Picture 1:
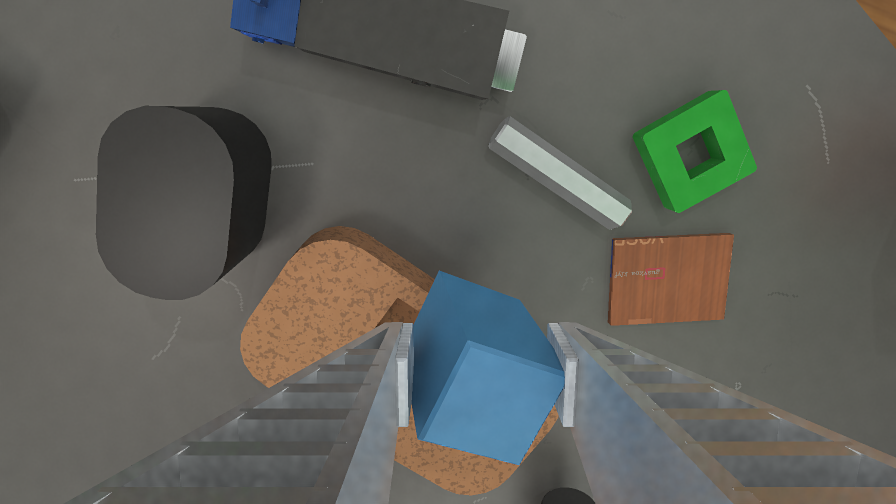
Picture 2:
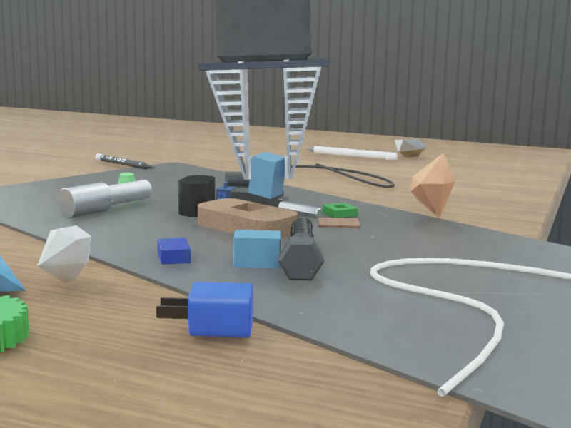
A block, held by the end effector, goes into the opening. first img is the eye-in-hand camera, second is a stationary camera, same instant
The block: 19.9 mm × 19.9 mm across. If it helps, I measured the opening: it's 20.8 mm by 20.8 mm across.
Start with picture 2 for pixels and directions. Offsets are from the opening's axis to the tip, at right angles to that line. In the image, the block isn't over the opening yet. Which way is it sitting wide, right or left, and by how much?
Right, 12.9 mm

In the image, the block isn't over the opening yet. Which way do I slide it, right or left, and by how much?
Left, 12.9 mm

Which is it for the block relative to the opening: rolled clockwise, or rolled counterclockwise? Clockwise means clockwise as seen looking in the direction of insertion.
Counterclockwise

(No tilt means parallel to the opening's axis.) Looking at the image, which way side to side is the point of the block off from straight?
Left

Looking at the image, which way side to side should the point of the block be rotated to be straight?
Right

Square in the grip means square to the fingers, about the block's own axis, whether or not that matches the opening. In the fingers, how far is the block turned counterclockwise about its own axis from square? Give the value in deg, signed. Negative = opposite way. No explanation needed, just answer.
-25

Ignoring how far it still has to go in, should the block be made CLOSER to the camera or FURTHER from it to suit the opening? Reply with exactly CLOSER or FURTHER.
CLOSER

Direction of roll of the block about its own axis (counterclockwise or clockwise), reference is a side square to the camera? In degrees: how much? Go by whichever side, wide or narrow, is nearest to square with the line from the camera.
Clockwise, 27°

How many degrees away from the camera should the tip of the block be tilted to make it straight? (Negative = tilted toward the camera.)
-5°

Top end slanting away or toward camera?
toward
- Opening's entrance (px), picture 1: (408,353)
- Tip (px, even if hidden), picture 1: (460,322)
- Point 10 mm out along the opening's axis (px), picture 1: (407,374)
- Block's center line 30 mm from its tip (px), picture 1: (495,407)
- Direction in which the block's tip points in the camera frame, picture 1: [-0.17, -0.34, 0.93]
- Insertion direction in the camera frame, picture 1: [-0.06, -0.26, 0.96]
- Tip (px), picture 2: (265,193)
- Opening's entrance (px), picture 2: (248,207)
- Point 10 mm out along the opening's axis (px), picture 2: (248,194)
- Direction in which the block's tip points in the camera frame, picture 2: [-0.13, 0.94, 0.32]
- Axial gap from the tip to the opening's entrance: 8.6 mm
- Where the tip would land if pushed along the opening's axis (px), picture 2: (265,204)
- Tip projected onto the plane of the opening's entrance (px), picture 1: (457,308)
